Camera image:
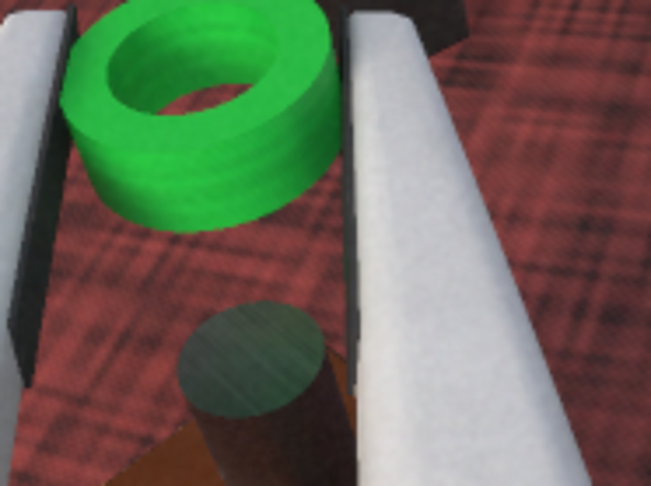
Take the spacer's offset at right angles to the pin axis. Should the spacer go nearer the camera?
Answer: Yes

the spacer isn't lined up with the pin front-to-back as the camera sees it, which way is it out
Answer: back, away from the camera

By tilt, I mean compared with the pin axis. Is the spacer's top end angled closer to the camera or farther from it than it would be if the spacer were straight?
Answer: It's angled closer to the camera.

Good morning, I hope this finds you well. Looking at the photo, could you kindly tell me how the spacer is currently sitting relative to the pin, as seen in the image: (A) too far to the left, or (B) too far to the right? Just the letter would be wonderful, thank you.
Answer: B

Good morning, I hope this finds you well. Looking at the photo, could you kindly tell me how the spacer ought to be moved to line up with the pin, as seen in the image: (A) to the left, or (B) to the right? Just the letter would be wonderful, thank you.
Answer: A
